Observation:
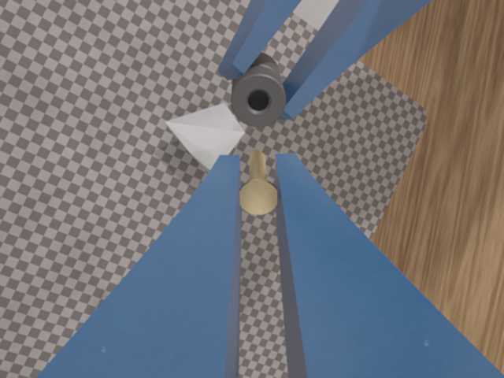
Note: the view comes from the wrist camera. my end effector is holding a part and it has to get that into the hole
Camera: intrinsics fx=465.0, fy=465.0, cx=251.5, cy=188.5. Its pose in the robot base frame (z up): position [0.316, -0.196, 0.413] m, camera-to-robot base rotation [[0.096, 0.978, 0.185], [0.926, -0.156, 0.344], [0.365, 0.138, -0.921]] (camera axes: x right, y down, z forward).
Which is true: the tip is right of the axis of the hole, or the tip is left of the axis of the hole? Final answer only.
Left
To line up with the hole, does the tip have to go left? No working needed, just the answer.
No
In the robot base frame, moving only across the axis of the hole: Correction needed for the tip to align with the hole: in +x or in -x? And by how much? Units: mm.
9.1 mm -x
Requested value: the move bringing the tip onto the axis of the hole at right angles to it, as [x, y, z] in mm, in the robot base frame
[-9.1, 0.6, 3.5]
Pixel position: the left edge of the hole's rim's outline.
[247, 102]
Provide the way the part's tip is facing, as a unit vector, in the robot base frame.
[-0.33, 0.37, -0.87]
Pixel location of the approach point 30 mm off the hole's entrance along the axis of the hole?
[261, 135]
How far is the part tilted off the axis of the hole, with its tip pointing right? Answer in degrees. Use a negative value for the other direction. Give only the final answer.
1
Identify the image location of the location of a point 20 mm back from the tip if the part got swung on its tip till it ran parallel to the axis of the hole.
[258, 176]
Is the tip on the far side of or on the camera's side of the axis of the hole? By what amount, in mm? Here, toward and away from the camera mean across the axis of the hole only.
9.6 mm to the far side
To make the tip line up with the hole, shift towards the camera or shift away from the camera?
Towards
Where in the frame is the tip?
[256, 148]
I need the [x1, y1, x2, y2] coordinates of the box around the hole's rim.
[247, 91, 269, 111]
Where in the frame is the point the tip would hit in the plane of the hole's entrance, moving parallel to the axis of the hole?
[255, 127]
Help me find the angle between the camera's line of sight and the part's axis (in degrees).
25
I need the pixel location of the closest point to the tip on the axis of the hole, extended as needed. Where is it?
[260, 120]
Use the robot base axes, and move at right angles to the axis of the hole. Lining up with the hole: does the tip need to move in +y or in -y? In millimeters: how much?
0.6 mm +y
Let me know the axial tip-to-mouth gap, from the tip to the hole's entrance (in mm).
17.9
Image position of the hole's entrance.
[258, 101]
